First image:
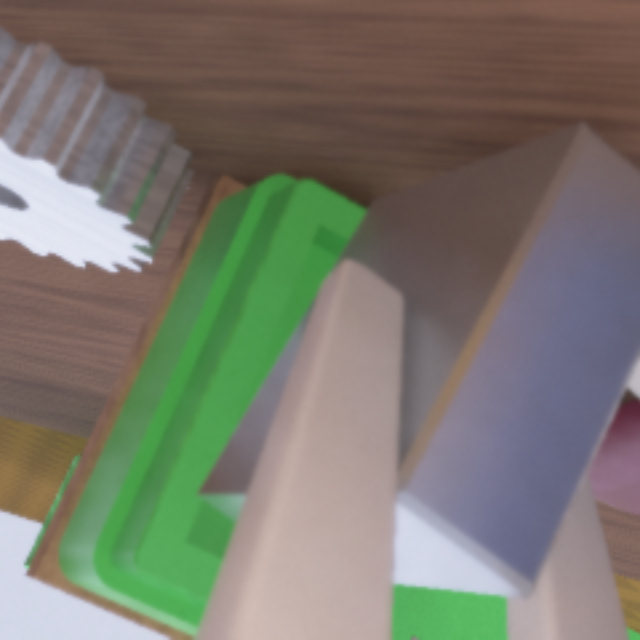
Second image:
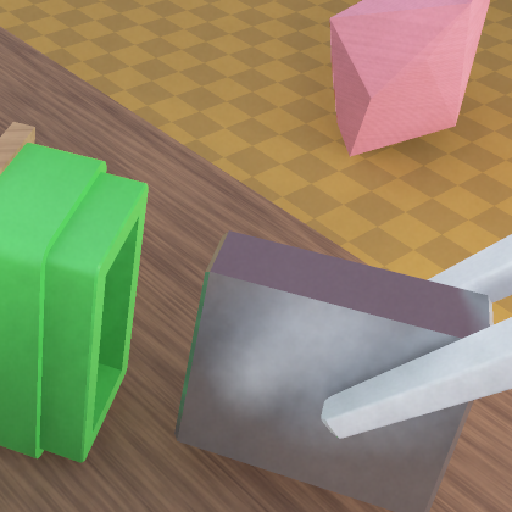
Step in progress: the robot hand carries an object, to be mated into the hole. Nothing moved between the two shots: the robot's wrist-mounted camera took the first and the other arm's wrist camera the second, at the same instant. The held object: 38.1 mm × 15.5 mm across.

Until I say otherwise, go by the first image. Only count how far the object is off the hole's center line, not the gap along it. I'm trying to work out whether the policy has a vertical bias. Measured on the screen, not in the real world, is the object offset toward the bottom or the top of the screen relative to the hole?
Top
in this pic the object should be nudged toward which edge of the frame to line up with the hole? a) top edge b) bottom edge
b
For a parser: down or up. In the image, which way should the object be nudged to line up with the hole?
down
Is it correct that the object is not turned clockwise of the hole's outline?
No
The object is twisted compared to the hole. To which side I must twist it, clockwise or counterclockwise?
Counterclockwise
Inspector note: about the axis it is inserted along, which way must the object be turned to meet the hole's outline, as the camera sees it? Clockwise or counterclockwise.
counterclockwise
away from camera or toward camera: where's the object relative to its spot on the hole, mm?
toward camera, 3.7 mm
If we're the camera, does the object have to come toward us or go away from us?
away from us
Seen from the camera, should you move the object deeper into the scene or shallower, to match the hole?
Deeper
